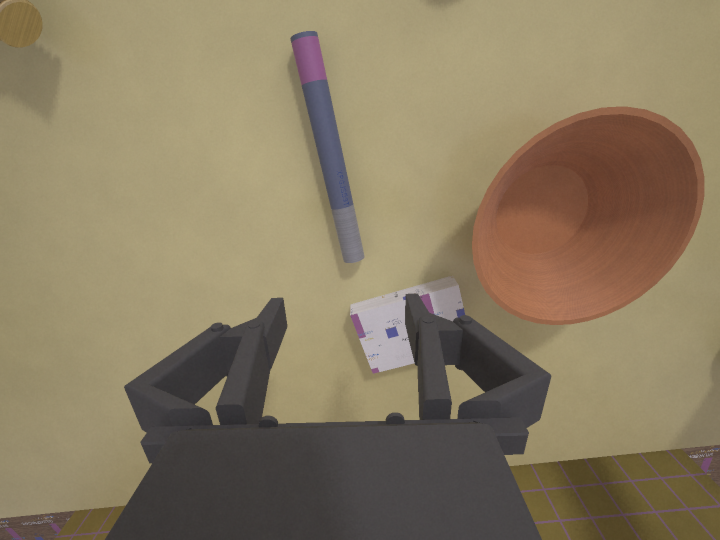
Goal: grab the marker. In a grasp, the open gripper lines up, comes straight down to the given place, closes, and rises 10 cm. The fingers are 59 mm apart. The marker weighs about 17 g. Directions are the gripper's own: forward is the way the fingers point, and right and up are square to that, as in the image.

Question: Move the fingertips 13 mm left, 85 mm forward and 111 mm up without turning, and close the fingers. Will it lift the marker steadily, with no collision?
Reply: Yes.
